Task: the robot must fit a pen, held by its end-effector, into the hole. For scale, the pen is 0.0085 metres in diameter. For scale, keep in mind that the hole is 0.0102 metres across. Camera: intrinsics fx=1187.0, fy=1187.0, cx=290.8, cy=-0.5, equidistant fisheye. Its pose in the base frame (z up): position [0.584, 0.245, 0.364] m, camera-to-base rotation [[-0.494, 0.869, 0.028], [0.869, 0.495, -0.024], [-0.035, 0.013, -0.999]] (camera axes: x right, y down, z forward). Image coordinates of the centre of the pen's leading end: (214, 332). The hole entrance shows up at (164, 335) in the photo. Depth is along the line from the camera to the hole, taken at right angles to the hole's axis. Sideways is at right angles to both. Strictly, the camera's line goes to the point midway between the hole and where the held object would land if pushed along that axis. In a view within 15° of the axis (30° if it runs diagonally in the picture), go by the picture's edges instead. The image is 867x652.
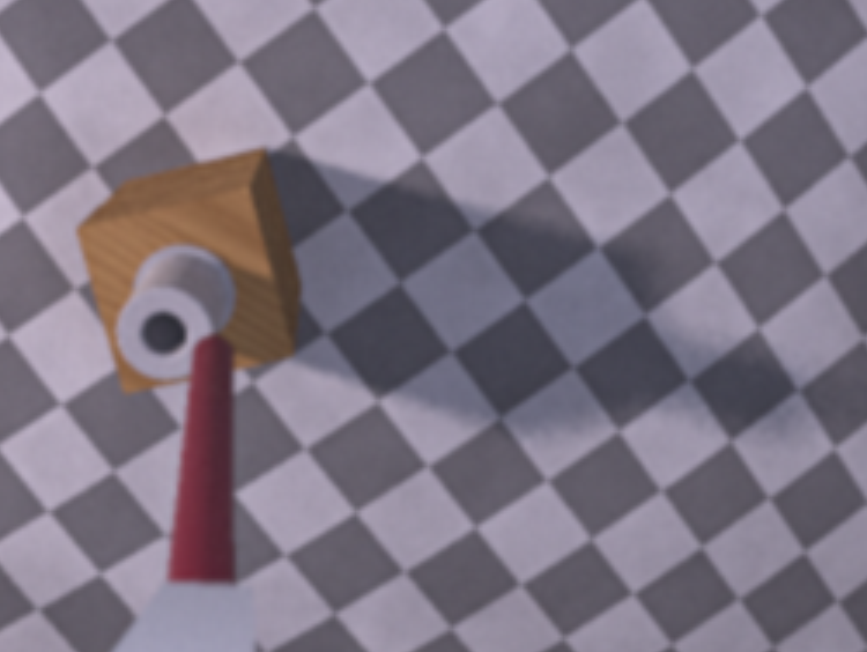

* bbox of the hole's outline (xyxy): [142, 313, 187, 356]
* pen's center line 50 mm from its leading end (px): (210, 406)
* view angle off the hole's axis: 19 degrees
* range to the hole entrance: 26.7 cm
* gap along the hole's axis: 1.9 mm
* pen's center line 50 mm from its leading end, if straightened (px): (187, 411)
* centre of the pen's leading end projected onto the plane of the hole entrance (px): (215, 329)

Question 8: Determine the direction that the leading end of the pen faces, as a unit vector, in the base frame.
[0.06, -0.06, -1.00]

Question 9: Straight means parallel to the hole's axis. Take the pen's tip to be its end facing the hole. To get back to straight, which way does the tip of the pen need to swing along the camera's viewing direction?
Toward the camera

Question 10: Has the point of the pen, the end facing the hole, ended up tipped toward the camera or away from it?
Away from it

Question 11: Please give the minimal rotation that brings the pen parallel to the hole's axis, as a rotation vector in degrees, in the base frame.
[4, 3, 0]

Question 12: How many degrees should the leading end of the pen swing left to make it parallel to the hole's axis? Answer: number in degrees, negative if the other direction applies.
-4

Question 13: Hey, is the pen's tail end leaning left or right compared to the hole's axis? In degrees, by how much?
right, 4 degrees

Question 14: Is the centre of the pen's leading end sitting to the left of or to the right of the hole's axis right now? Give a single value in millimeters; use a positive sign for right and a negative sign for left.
9.9

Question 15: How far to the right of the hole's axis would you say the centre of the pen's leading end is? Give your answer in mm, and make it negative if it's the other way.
9.9

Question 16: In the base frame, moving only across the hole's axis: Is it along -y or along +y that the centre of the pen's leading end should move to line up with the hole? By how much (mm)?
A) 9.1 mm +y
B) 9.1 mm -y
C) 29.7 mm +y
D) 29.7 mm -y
B

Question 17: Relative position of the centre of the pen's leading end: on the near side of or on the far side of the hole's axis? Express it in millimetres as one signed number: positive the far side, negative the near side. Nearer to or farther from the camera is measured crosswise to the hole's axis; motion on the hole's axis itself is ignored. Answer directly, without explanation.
-5.7

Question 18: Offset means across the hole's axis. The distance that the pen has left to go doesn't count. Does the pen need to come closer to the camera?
No.
